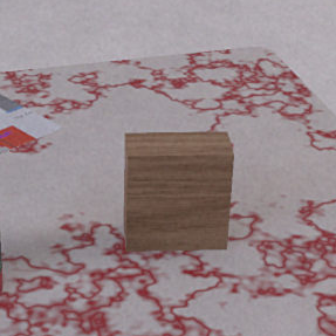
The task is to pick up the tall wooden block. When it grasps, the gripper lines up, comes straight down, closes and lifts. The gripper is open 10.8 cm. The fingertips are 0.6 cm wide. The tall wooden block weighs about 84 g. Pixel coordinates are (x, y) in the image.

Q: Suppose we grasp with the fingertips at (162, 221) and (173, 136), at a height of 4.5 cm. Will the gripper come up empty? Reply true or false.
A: false
